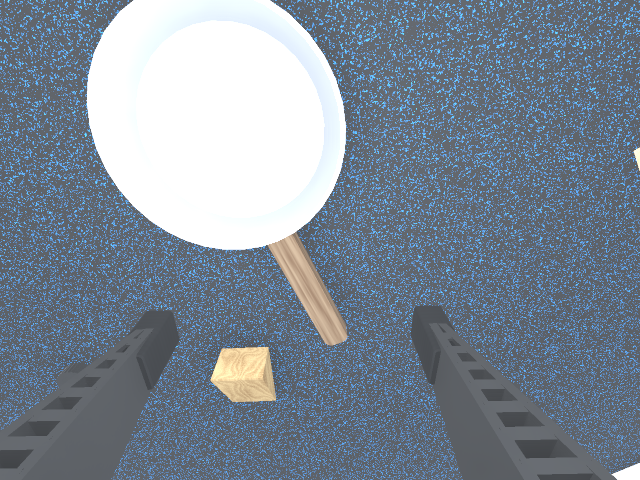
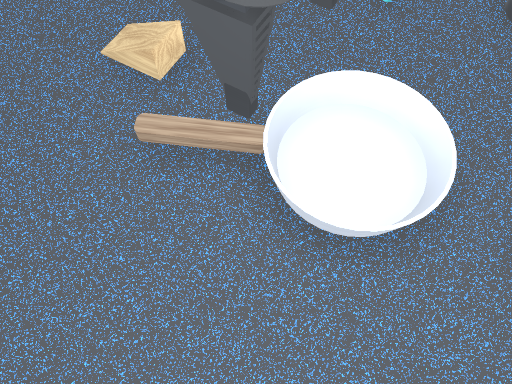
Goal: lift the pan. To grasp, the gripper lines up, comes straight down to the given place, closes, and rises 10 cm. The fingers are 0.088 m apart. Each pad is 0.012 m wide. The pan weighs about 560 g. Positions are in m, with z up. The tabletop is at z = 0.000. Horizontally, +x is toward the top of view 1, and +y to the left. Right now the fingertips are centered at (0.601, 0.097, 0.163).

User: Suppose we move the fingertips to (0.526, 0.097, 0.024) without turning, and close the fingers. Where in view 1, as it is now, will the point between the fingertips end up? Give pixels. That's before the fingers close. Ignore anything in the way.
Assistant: (308, 284)

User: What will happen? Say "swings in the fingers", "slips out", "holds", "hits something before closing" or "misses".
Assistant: swings in the fingers
